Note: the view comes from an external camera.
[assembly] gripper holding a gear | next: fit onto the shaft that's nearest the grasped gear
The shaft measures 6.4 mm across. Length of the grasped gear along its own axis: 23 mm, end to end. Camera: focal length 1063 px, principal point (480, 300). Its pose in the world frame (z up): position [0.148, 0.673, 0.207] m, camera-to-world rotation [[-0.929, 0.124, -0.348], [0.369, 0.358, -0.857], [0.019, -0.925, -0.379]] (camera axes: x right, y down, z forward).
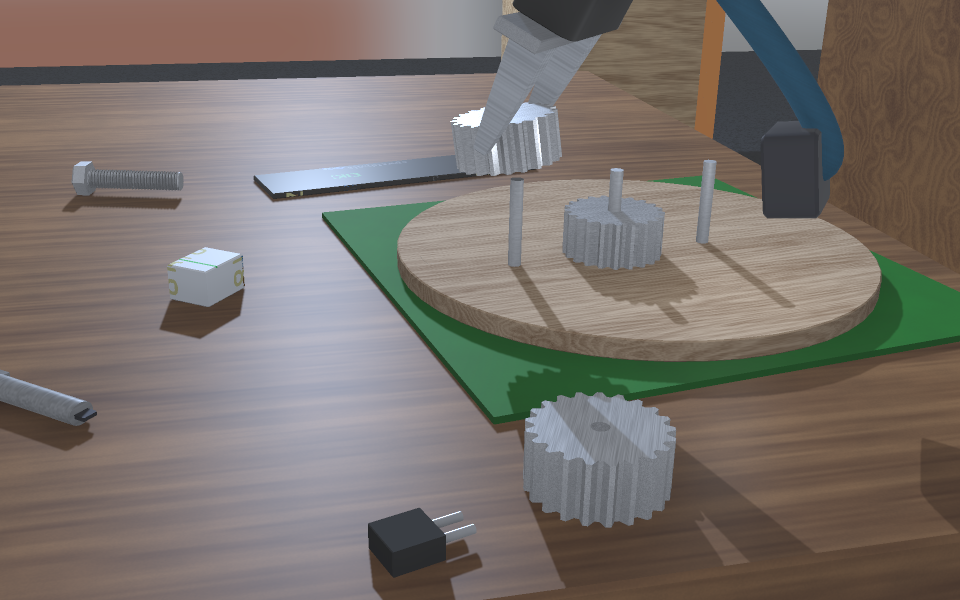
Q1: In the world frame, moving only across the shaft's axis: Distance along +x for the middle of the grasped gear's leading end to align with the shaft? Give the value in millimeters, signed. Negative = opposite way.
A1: -3
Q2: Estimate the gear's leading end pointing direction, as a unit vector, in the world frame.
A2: [-0.13, 0.08, -0.99]
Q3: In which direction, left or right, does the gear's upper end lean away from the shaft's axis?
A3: Left
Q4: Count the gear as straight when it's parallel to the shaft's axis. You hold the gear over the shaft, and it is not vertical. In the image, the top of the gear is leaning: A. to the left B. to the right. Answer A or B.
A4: A
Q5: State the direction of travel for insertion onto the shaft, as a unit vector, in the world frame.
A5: [0.00, 0.00, -1.00]
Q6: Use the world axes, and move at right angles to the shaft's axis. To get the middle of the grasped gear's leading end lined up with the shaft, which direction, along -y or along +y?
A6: +y
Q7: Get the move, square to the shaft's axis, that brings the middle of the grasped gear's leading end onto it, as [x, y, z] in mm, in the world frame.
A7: [-3.0, 2.9, 0.0]
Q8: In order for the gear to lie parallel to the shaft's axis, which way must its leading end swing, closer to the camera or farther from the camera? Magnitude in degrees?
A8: 1° farther
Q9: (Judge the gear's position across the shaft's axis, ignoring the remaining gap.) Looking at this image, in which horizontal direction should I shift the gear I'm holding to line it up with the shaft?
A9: To the right.
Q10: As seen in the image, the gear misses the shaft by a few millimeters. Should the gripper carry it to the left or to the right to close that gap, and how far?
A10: To the right, 4 mm
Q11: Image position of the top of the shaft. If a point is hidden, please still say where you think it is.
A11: (517, 179)
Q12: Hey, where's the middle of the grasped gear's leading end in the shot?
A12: (509, 161)
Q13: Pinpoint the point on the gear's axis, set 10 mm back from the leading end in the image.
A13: (506, 140)
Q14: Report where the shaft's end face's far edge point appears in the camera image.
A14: (517, 177)
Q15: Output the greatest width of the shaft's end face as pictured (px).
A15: 13
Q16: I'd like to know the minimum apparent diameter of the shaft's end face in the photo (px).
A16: 4
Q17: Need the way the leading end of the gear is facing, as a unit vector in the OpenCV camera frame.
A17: [0.13, 0.93, 0.35]
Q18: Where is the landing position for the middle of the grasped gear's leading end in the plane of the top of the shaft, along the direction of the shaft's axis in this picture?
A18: (508, 178)
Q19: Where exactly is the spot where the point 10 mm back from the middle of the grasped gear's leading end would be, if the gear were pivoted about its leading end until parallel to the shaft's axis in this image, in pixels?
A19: (510, 140)
